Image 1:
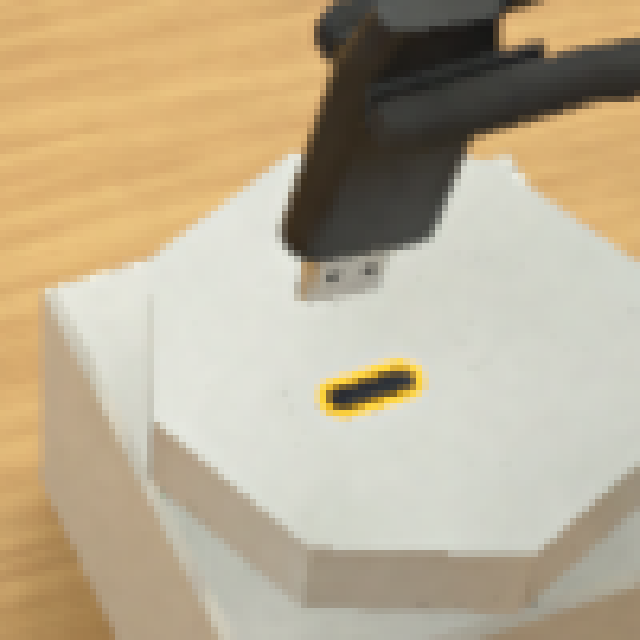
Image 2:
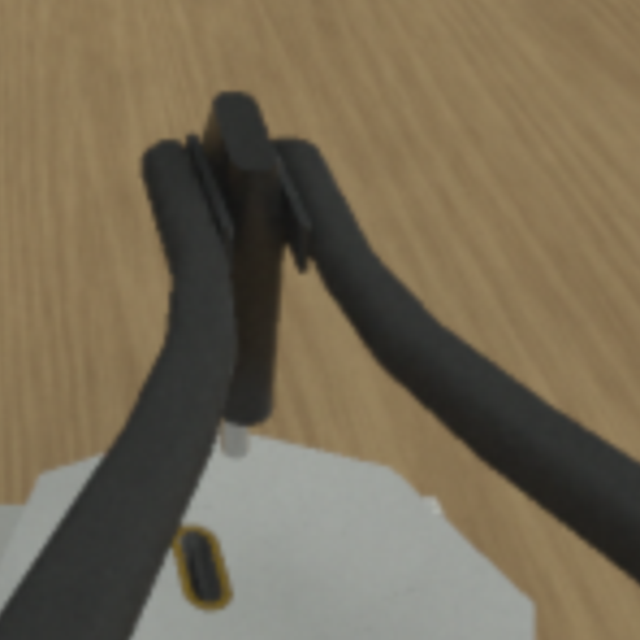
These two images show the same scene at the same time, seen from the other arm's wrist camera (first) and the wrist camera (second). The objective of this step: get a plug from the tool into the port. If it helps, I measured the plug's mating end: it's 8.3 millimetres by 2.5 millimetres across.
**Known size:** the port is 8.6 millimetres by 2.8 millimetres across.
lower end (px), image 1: (336, 288)
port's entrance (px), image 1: (371, 389)
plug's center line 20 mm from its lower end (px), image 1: (395, 125)
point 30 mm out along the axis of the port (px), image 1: (409, 163)
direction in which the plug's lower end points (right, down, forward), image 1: [-0.13, 0.67, 0.73]
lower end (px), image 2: (227, 424)
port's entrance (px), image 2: (201, 566)
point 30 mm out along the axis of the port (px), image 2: (208, 276)
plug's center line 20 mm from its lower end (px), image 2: (237, 252)
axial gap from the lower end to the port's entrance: 12.4 mm
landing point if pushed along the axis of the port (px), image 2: (224, 538)
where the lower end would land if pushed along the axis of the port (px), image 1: (323, 376)

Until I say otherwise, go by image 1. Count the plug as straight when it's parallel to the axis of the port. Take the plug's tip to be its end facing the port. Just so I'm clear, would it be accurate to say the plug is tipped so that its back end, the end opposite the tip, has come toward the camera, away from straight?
No

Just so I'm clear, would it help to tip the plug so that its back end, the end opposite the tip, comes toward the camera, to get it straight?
Yes

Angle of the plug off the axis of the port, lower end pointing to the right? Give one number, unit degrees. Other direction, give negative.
-8

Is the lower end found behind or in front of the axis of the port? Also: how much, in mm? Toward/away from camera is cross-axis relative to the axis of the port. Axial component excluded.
0.6 mm behind

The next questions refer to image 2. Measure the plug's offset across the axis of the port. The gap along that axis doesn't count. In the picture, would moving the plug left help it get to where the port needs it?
Yes

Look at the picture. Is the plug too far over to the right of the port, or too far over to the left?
right
